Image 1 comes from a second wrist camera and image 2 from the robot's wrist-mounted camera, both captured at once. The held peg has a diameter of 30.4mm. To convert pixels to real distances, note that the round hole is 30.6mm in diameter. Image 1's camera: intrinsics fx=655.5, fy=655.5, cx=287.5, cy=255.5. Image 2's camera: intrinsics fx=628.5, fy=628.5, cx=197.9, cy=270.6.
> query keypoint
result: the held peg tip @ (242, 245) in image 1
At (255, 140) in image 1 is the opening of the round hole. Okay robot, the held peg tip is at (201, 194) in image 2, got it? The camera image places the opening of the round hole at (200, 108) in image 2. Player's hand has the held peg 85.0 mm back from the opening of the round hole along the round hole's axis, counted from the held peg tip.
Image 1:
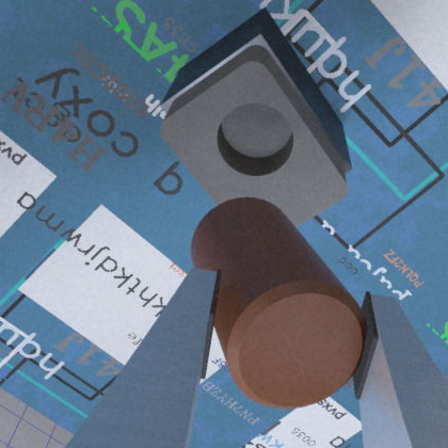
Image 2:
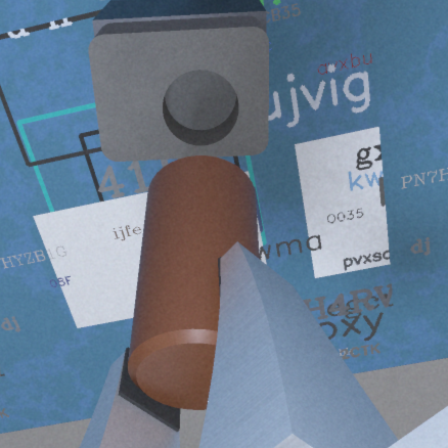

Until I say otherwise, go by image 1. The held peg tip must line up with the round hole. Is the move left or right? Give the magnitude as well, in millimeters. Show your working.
Tip at (242, 245), round hole at (255, 140)
Gap along the axis ≈ 85.0 mm
Pushed straight in, it lands at (255, 140)
Its miss has a component of 0.0 px right
Scale that way ≈ 2.51 px/mm
Offset = 0.0 / 2.51 = 0.0 mm
=> 0.0 mm

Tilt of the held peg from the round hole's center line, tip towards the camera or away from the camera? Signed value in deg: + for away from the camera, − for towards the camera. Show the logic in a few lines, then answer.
Tip at (242, 245)
50 mm back along its center line: (287, 326)
If it were straight, that would be at (229, 356)
The difference has a component of 30.5 px towards the camera
At about 3.6 px/mm, that's 30.5 / 3.6 = 8.5 mm
Its tail end leans asin(8.5 / 50) = 10° that way, so its tip points away from the camera
=> 10

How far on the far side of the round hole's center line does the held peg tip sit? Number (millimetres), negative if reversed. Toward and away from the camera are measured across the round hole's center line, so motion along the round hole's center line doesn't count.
-0.1

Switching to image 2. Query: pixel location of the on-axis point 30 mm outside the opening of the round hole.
(200, 132)

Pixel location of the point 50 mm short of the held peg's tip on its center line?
(197, 337)

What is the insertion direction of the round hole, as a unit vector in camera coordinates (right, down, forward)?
[0.00, -0.51, 0.86]

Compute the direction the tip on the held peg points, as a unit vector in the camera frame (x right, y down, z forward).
[0.02, -0.74, 0.68]

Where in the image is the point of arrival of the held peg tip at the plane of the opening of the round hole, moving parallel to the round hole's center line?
(200, 109)

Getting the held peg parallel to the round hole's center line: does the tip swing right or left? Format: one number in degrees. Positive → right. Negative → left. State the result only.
-1
